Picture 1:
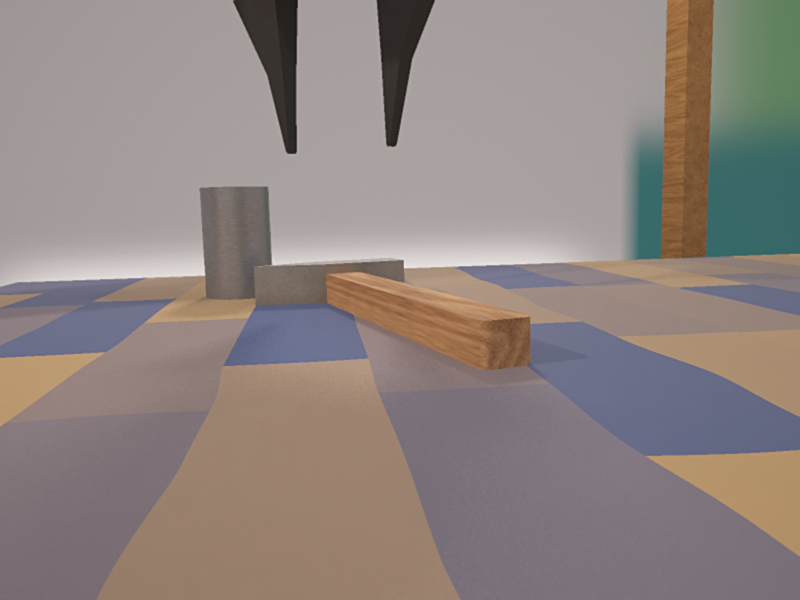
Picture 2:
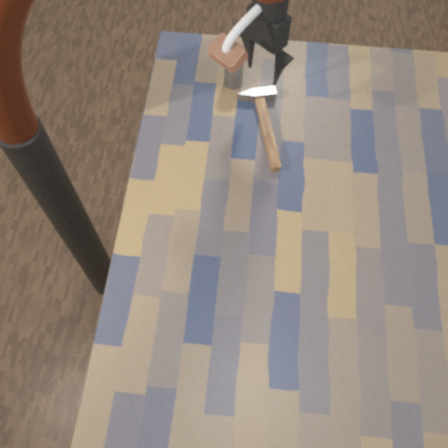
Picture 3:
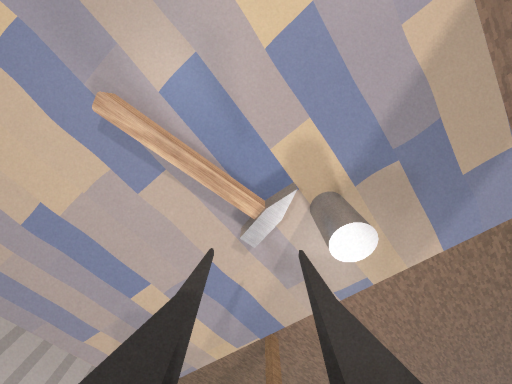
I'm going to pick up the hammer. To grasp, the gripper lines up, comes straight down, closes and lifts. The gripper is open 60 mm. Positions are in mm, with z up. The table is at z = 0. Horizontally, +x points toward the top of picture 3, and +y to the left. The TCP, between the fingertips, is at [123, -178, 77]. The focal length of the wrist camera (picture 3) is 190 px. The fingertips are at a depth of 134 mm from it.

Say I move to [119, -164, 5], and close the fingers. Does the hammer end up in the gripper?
No.

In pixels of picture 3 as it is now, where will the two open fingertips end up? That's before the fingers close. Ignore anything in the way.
[216, 208] and [272, 209]

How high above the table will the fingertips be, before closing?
5 mm
